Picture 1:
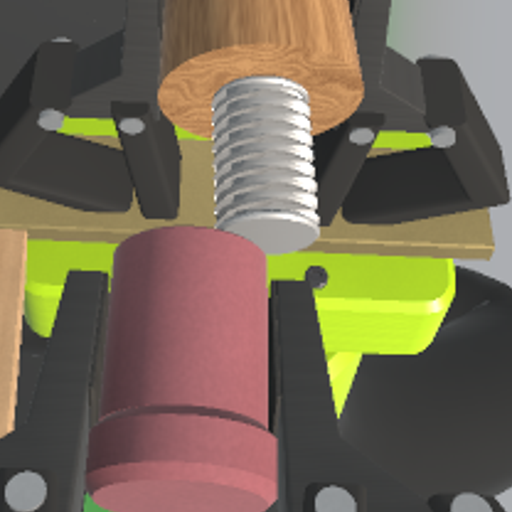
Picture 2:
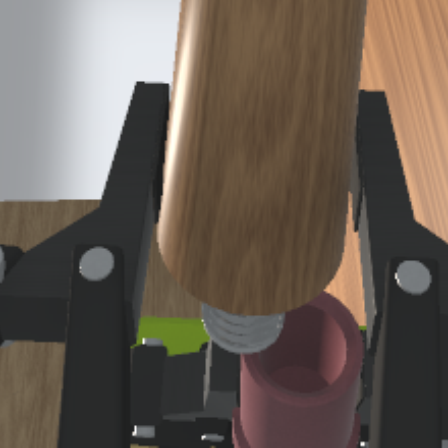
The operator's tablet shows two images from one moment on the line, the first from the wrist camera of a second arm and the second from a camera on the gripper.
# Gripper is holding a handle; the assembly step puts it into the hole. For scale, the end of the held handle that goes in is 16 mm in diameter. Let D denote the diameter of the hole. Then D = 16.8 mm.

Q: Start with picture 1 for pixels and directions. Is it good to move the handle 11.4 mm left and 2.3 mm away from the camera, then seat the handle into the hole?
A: Not yet. Tilt the handle's tail end 3° right and 4° away from the camera, pivoting on its leading end. Then make that move, and slide it straight in.
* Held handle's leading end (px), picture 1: [267, 237]
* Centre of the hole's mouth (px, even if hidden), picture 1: [190, 259]
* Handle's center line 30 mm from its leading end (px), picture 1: [258, 62]
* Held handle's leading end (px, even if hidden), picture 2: [242, 315]
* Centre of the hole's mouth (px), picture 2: [302, 341]
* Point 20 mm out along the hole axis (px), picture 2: [307, 275]
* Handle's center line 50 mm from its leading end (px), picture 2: [262, 115]
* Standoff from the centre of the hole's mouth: 2.7 mm
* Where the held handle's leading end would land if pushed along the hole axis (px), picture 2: [242, 324]
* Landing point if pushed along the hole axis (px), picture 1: [267, 254]
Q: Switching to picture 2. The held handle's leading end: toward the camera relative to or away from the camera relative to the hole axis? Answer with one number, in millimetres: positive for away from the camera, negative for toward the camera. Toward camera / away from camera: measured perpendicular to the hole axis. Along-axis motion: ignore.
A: 2.3
